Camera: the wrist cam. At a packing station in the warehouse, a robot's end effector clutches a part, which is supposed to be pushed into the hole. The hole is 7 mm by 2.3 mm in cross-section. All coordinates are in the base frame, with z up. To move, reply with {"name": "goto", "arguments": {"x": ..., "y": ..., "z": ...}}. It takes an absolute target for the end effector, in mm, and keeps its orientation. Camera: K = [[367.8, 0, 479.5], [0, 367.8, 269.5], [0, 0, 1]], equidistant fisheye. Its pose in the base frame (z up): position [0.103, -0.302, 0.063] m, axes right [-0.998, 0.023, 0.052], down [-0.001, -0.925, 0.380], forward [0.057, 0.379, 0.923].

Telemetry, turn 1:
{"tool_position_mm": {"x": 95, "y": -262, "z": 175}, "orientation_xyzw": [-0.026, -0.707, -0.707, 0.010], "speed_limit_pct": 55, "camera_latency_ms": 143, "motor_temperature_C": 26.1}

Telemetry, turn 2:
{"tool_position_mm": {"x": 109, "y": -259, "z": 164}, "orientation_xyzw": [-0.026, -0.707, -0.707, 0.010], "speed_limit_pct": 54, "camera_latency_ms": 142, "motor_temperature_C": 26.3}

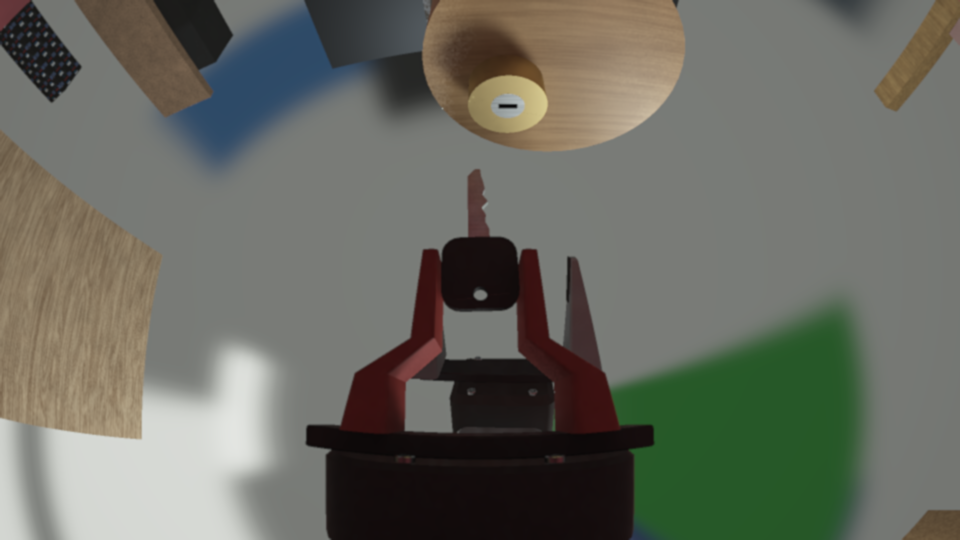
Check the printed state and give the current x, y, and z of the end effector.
{"x": 109, "y": -259, "z": 164}
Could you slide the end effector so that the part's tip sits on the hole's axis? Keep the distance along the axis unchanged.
{"name": "goto", "arguments": {"x": 97, "y": -259, "z": 159}}
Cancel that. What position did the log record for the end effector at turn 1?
{"x": 95, "y": -262, "z": 175}
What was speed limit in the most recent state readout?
54%
